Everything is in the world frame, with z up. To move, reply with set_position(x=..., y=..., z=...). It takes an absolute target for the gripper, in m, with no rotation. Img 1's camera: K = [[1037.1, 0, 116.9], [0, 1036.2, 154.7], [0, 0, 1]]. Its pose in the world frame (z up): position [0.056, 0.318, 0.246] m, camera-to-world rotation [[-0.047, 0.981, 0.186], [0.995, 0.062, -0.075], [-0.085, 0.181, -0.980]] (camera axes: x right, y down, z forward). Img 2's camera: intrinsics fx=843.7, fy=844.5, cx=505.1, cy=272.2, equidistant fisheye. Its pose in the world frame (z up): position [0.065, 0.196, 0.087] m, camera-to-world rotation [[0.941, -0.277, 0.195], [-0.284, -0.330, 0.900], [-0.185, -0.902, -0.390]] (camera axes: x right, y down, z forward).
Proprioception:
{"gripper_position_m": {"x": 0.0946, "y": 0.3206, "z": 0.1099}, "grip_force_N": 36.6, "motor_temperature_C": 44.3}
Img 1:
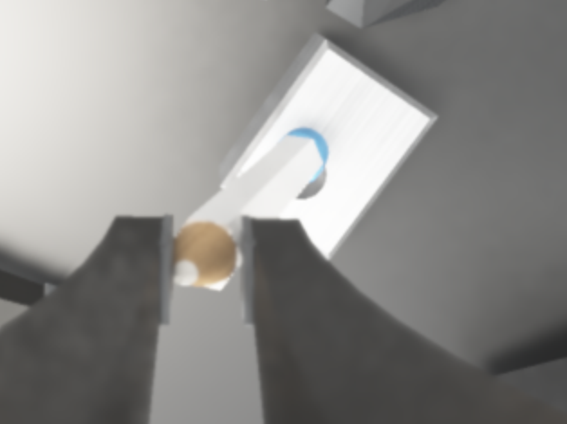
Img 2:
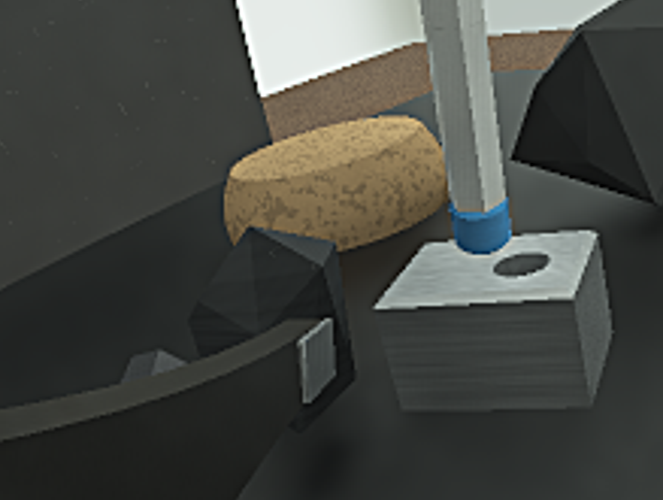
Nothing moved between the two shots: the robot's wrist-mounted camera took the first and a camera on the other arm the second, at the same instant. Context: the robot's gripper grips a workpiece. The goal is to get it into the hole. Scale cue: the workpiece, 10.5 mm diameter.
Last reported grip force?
36.6 N
